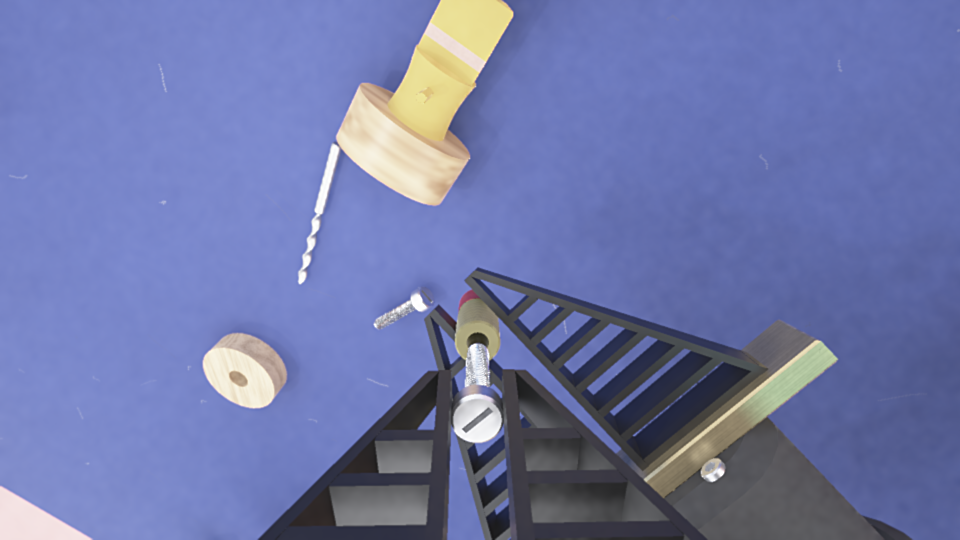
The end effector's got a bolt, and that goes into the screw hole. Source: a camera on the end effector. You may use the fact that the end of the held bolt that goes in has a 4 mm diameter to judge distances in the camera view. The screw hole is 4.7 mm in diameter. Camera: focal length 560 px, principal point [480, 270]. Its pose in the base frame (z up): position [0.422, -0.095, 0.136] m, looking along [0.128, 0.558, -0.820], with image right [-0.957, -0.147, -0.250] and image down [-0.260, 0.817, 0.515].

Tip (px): [477, 353]
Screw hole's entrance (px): [477, 342]
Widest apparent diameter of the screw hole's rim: 23 px
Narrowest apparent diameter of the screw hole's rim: 21 px
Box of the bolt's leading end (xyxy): [466, 342, 488, 363]
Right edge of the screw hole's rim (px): [489, 342]
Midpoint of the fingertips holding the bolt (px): [476, 384]
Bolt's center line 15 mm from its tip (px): [477, 391]
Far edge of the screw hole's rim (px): [477, 353]
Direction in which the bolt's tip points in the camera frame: [0.00, -0.26, 0.97]
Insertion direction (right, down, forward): [0.00, -0.26, 0.97]
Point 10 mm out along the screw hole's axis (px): [477, 362]
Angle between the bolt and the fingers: 15°
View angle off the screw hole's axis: 22°
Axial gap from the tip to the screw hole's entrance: 13.6 mm
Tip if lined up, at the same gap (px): [477, 370]
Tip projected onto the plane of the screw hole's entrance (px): [478, 326]
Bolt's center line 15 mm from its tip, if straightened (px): [477, 391]
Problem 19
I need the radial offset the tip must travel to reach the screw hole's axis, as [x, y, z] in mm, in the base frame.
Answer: [-0.7, 3.3, 1.0]
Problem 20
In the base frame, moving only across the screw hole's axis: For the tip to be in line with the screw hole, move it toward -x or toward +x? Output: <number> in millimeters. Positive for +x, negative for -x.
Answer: -0.7
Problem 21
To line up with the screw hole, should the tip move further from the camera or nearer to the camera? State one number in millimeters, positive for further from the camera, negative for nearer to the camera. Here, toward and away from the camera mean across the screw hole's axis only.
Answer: +3.5
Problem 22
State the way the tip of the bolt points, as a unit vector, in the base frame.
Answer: [0.19, 0.33, -0.92]
